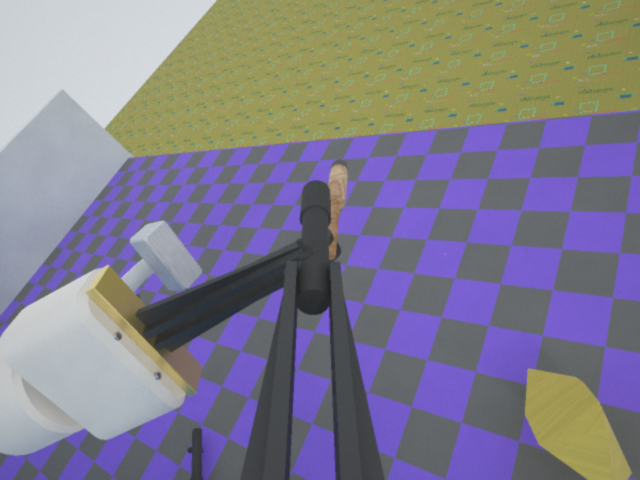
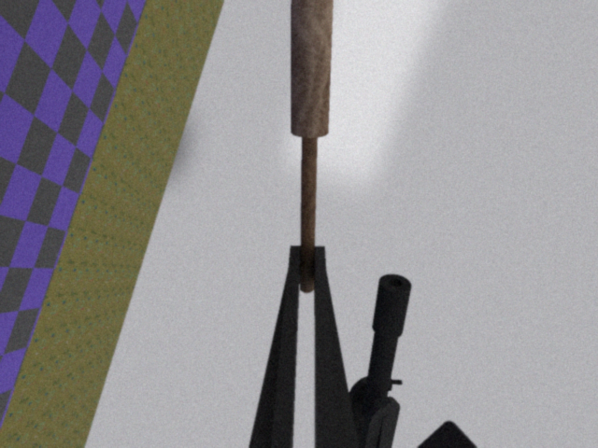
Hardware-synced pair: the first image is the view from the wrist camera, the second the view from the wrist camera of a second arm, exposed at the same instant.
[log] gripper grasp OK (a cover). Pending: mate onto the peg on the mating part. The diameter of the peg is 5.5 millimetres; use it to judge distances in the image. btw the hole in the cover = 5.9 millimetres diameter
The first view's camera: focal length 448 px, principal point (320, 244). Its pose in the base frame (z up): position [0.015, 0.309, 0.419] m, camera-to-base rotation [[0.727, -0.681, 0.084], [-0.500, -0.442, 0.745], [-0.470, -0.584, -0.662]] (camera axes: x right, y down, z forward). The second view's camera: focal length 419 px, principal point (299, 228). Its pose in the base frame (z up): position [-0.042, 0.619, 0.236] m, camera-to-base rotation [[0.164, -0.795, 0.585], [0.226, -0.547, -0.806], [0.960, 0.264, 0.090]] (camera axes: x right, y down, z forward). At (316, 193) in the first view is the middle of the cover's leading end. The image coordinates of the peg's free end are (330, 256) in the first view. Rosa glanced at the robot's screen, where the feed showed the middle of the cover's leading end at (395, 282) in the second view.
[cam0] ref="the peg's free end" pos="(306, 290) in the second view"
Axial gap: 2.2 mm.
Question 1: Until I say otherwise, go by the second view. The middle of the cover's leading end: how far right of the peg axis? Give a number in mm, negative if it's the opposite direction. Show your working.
Leading end at (395, 282), peg at (306, 290)
Gap along the axis ≈ 2.2 mm
Pushed straight on, it lands at (395, 277)
Its miss has a component of 87.9 px right
Scale that way ≈ 2.54 px/mm
Offset = 87.9 / 2.54 = 34.6 mm
=> 34.6
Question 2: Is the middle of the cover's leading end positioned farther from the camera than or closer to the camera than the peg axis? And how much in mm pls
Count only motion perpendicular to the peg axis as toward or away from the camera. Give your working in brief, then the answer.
The second view: leading end at (395, 282), peg at (306, 290)
The first view: leading end at (316, 193), peg at (330, 256)
Let g be the gap along the axis, d the offset away from the second view's camera, and s the offset to the right in the second view
s ≈ 34.6 mm
In the second view it looks -4.2 mm out along the axis: 0.85 g - 0.53 d + 0.07 s = -4.2
In the first view it looks -9.6 mm across the axis (right is positive): 0.77 d - 0.63 s = -9.6
Solving: g = 2.1 mm, d = 15.8 mm
=> Farther, 15.8 mm
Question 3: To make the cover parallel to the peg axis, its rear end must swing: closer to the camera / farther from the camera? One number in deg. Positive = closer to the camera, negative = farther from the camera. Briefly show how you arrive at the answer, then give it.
Leading end at (395, 282)
50 mm back along its center line: (380, 371)
If it were straight, that would be at (384, 376)
The difference has a component of 4.6 px farther from the camera
At about 1.53 px/mm, that's 4.6 / 1.53 = 3.0 mm
Its rear end leans asin(3.0 / 50) = 3° that way, so its leading end points closer to the camera
=> 3
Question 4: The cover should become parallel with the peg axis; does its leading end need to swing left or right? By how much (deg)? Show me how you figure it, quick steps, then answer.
Leading end at (395, 282)
50 mm back along its center line: (380, 371)
If it were straight, that would be at (384, 376)
The difference has a component of 4.2 px left
At about 2.21 px/mm, that's 4.2 / 2.21 = 1.9 mm
Its rear end leans asin(1.9 / 50) = 2° that way, so its leading end points right
=> Left, 2 degrees
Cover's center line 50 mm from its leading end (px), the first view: (314, 252)
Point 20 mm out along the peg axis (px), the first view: (327, 280)
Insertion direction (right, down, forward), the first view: [0.08, -0.55, 0.83]
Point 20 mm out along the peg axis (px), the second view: (305, 333)
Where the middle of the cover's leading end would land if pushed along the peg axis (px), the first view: (316, 190)
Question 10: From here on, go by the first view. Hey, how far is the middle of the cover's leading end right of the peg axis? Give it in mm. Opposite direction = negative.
-11.1
